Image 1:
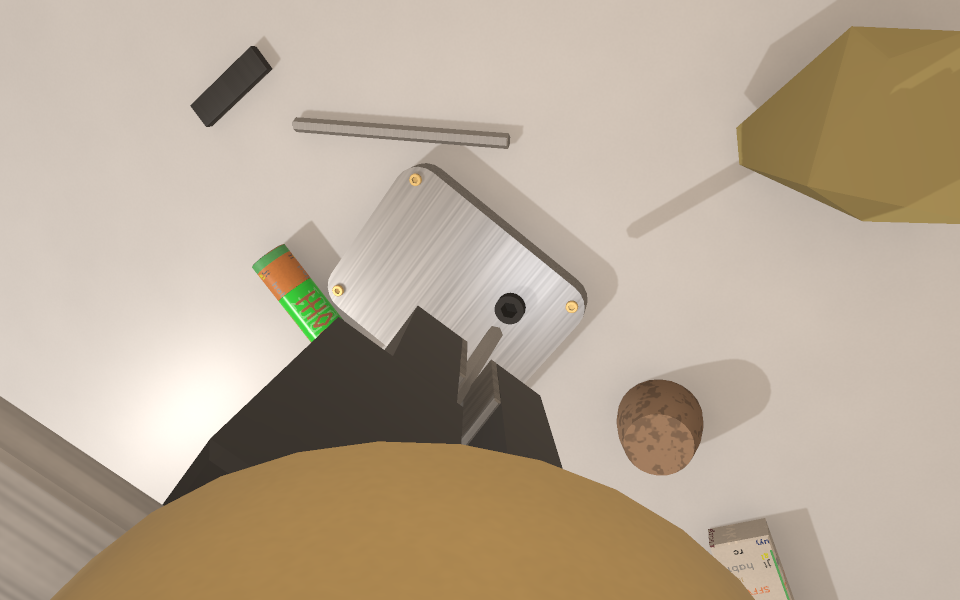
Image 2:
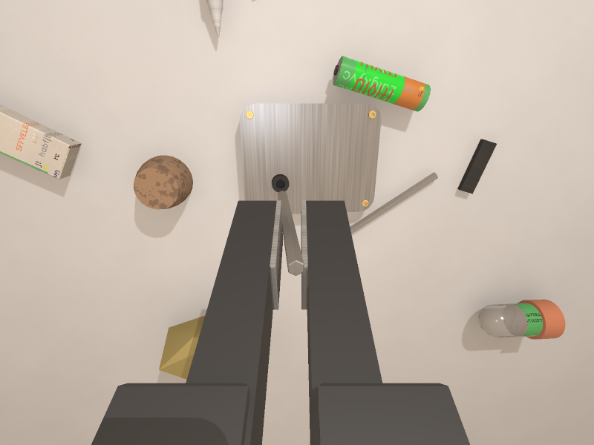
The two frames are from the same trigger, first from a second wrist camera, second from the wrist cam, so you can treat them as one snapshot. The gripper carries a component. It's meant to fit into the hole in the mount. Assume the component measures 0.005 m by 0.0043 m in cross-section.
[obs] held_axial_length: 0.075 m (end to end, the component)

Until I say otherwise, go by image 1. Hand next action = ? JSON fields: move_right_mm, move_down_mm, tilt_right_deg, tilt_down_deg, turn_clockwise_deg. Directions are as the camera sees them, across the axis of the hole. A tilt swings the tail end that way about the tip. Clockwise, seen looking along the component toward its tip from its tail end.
{"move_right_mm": -0.3, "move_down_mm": 0.1, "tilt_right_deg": 0, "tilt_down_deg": 0, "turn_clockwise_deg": 0}
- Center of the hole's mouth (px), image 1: (508, 310)
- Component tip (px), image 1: (495, 333)
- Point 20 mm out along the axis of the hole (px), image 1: (495, 331)
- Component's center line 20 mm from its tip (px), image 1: (478, 358)
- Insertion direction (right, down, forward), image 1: [0.25, -0.31, 0.92]
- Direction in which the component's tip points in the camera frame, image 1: [0.25, -0.32, 0.92]
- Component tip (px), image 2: (282, 195)
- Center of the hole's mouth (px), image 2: (280, 184)
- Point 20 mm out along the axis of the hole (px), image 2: (282, 193)
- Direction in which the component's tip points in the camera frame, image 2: [-0.10, -0.36, 0.93]
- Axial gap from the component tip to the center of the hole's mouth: 21.6 mm
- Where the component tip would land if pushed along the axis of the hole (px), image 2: (280, 184)
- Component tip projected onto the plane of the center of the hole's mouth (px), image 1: (509, 310)
